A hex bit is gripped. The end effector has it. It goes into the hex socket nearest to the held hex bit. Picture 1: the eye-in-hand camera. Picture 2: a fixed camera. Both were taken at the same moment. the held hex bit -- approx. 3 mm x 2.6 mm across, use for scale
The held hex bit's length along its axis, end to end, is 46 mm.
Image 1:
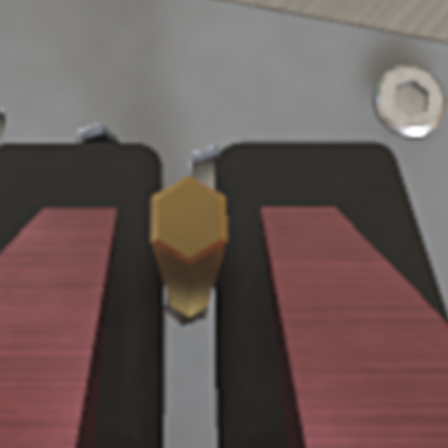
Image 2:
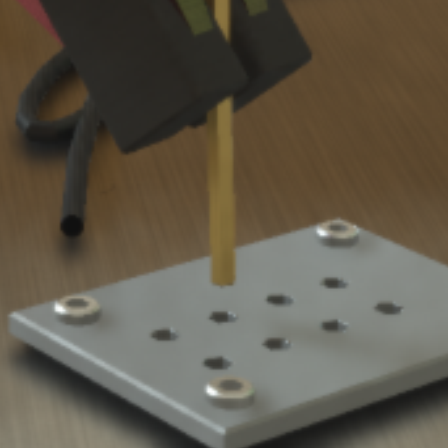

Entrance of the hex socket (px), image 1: (187, 299)
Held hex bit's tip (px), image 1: (189, 292)
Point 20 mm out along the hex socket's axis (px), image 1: (186, 255)
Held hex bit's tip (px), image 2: (223, 282)
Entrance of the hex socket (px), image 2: (223, 317)
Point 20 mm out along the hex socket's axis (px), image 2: (229, 150)
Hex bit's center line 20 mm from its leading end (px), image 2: (219, 112)
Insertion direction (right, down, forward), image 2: [-0.02, 0.97, 0.22]
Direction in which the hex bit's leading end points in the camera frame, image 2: [0.03, 0.98, 0.18]
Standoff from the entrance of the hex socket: 4 mm
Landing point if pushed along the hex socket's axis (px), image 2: (222, 317)
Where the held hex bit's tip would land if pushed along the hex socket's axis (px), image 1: (189, 300)
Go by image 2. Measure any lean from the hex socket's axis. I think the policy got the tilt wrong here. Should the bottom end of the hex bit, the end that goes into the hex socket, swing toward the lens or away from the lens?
away
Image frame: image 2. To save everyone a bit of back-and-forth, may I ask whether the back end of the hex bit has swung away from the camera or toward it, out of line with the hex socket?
Away
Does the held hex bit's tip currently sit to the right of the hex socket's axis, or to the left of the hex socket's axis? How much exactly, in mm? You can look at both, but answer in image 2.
0 mm
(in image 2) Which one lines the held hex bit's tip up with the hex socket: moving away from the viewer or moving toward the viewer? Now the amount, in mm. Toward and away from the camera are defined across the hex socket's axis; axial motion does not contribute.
0 mm
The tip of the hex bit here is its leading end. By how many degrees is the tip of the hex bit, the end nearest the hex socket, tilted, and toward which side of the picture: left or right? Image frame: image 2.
3.1° to the right
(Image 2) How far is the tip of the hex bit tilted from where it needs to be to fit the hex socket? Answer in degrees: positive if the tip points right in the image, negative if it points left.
+3.1°
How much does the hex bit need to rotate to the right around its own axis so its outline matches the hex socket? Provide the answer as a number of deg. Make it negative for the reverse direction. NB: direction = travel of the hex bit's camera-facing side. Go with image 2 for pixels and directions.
-11.6
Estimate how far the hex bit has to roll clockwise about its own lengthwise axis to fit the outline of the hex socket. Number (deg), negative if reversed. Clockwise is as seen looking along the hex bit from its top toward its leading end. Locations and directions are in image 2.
+11.6
